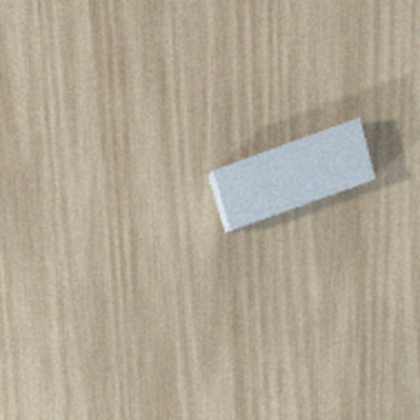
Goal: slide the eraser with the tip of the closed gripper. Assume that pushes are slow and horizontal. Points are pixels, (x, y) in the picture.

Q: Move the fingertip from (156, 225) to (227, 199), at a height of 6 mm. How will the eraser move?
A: It slides along with almost no turn.
